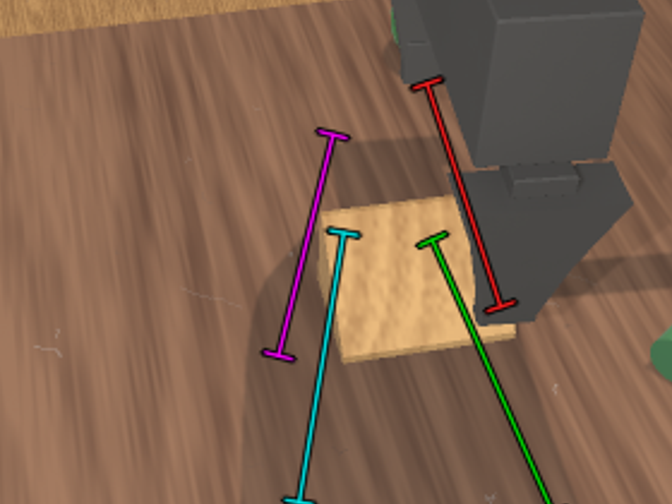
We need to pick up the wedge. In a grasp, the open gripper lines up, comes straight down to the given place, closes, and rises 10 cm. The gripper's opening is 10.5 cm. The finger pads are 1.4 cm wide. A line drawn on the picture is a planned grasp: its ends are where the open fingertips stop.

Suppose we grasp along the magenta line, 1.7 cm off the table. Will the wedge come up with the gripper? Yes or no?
No
